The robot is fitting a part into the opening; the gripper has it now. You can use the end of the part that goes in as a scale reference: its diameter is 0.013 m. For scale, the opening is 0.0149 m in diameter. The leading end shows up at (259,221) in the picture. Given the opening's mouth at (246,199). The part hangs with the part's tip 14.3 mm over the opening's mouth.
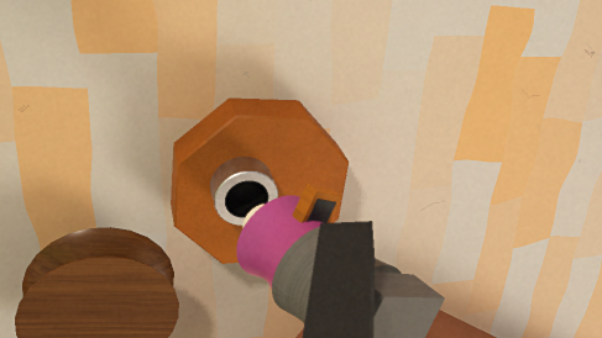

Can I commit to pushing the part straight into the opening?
No. Tilt the part's tail end 20° to the left and 6° nearer to the camera, pivoting on its leading end. Shift the part 1.6 mm to the left. Then slide it straight in.

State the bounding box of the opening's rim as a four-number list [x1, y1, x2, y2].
[224, 180, 268, 217]

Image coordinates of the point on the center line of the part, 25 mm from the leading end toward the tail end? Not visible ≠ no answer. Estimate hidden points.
(305,260)

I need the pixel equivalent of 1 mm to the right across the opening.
3.0

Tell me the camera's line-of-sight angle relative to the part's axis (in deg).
46

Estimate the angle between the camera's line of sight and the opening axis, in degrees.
33

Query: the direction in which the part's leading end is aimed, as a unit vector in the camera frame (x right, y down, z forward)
[-0.67, -0.40, 0.63]

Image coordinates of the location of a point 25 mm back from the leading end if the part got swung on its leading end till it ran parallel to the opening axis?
(276,268)

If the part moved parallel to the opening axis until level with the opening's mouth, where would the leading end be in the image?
(251,198)
